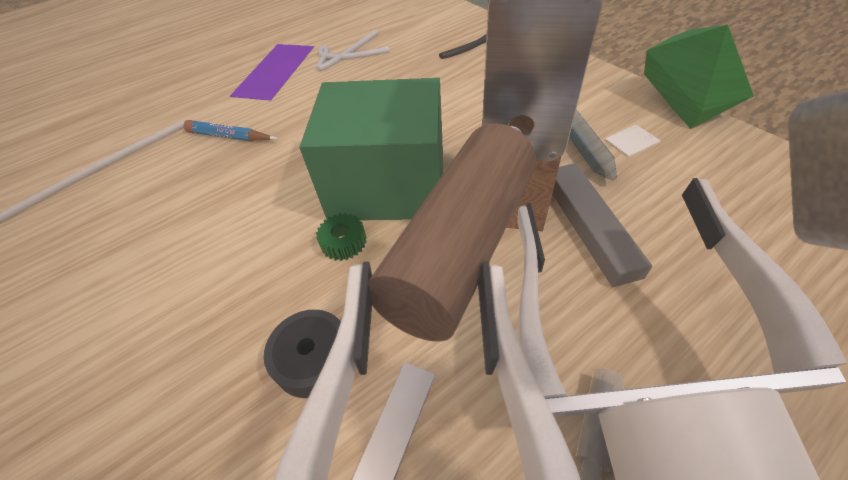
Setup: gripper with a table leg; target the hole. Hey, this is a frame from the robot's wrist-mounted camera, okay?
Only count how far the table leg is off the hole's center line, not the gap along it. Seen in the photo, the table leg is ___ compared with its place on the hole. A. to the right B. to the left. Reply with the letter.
B
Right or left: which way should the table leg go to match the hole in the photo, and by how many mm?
Right, 3.5 mm
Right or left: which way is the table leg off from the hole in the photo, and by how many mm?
Left, 3.5 mm
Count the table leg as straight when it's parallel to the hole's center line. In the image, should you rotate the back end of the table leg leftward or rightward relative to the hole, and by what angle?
Rightward, 15°
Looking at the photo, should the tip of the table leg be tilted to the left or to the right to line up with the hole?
To the left.
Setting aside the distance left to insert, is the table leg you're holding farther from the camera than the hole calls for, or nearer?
Farther
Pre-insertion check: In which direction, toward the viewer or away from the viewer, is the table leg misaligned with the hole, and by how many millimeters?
Away from the viewer, 1.0 mm
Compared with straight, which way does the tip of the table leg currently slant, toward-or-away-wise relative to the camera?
Away from the camera
